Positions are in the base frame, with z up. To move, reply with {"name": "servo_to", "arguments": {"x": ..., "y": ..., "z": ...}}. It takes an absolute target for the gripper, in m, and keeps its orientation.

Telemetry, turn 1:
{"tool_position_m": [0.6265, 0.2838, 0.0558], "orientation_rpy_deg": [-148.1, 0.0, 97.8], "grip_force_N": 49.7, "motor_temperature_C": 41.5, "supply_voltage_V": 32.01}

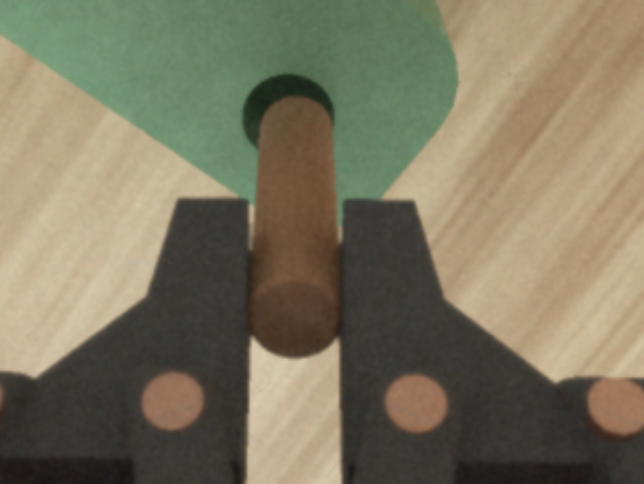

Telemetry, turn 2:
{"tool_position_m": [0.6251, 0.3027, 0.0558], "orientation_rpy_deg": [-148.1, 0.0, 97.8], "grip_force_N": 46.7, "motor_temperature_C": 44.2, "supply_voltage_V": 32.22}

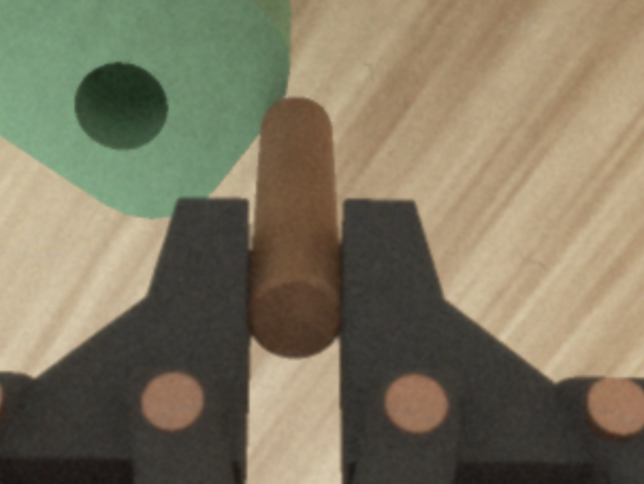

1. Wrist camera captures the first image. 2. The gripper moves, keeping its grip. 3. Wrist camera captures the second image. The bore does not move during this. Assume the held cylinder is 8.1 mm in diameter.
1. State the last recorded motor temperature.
44.2 C

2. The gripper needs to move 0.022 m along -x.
{"name": "servo_to", "arguments": {"x": 0.6031, "y": 0.3027, "z": 0.0558}}
